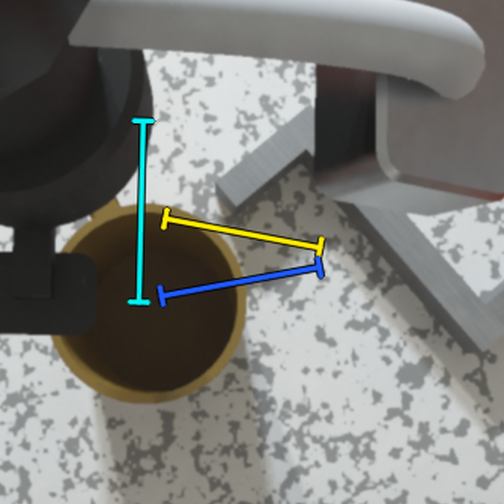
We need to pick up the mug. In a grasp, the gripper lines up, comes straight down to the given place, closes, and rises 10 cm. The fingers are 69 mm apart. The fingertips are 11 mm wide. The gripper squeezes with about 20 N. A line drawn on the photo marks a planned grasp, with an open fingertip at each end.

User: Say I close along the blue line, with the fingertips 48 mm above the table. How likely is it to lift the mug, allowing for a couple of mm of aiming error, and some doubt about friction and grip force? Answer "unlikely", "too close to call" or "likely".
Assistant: likely
